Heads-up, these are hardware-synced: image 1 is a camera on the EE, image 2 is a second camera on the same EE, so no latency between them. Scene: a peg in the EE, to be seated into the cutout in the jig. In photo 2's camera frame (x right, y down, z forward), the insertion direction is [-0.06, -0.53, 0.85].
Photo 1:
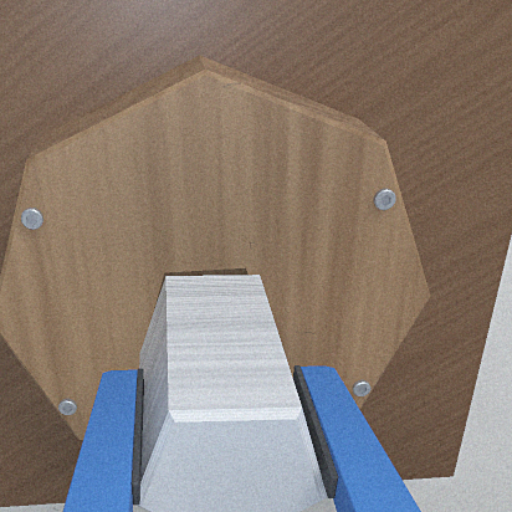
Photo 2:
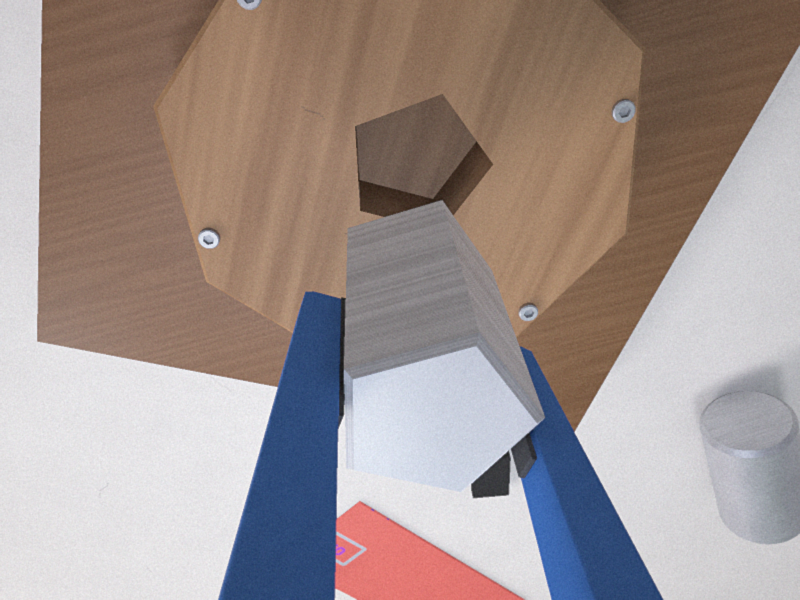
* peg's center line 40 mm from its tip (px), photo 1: (229, 455)
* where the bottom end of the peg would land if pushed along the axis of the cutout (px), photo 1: (203, 276)
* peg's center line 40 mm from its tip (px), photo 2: (432, 397)
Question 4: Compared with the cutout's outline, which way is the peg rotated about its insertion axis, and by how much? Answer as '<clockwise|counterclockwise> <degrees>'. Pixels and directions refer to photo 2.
clockwise 3
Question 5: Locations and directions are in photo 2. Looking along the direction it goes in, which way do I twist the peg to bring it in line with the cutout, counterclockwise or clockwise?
Twist it 3° counterclockwise.
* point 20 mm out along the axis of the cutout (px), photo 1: (212, 361)
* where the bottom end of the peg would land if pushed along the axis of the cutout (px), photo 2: (404, 215)
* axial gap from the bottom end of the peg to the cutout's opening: 25.4 mm
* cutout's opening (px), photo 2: (418, 167)
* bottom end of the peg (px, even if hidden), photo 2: (412, 267)
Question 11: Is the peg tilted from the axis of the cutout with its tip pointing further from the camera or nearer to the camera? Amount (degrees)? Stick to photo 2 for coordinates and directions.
0 degrees
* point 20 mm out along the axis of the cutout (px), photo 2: (426, 203)
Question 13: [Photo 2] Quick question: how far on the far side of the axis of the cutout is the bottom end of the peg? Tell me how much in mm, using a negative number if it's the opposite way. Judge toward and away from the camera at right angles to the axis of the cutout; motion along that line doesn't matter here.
10.9
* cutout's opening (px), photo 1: (207, 319)
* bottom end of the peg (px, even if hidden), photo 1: (211, 328)
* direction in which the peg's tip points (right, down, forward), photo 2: [-0.06, -0.53, 0.85]
